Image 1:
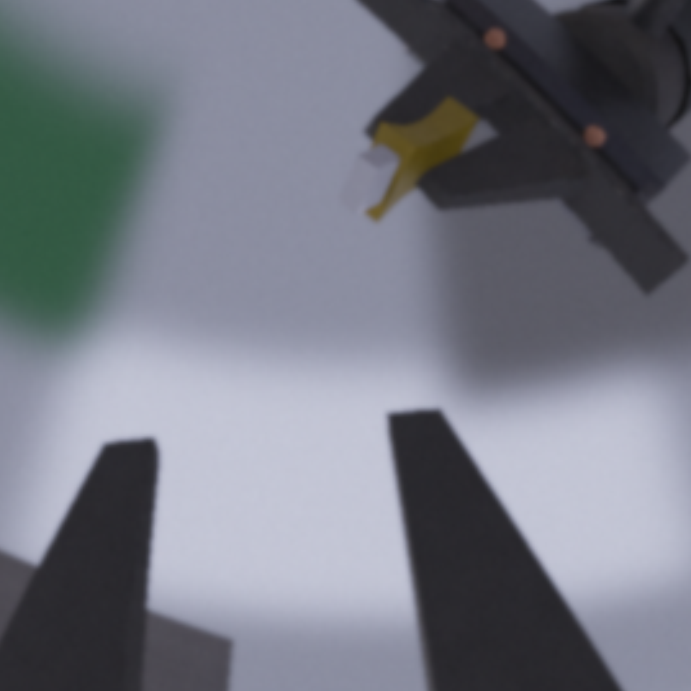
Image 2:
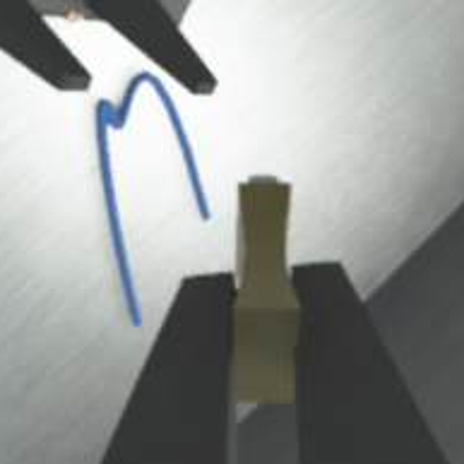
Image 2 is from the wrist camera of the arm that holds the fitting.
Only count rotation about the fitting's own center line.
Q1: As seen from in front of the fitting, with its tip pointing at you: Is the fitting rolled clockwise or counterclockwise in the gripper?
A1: counterclockwise

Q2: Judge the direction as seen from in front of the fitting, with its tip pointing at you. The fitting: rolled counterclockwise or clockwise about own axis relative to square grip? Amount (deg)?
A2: 10 deg counterclockwise
